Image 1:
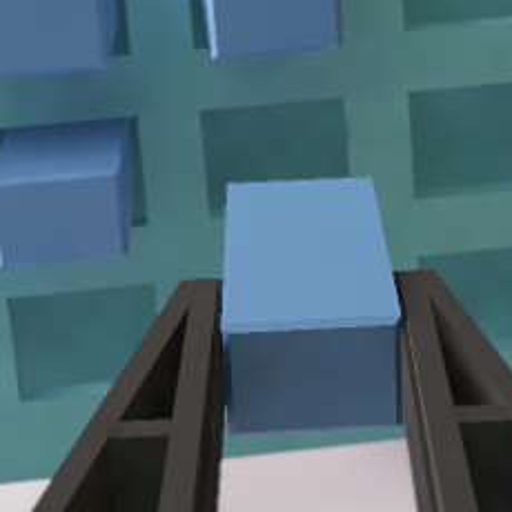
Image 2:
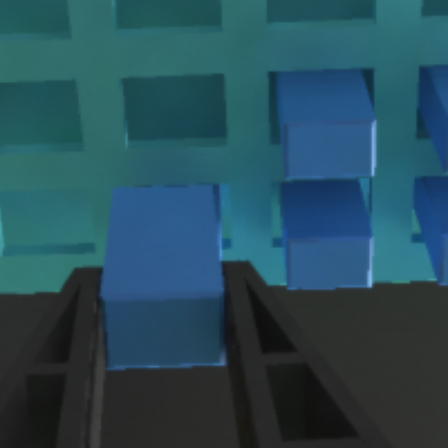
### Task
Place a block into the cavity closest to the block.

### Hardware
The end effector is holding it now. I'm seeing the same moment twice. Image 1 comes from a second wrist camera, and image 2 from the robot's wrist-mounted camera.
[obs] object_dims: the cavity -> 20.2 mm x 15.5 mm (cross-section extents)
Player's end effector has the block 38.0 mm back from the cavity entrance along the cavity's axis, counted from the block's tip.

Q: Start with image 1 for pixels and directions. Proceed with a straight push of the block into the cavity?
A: No. Swing the block's tail end 3 deg to the right and 5 deg toward the top of the picture, pivoting on its tip. Shift the block 1.9 mm toward the bottom of the picture. Then push it straight in.
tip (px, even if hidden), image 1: (301, 225)
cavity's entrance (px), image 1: (278, 158)
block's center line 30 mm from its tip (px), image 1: (311, 344)
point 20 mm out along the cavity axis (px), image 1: (289, 198)
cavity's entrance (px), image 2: (174, 112)
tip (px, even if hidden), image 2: (163, 216)
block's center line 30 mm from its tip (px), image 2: (163, 306)
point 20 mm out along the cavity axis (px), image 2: (169, 157)
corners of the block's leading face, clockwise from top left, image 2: (117, 189), (208, 187), (209, 242), (120, 245)
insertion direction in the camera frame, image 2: [0.03, -0.45, 0.89]
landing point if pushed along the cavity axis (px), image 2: (174, 121)
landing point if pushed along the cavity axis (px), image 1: (277, 144)
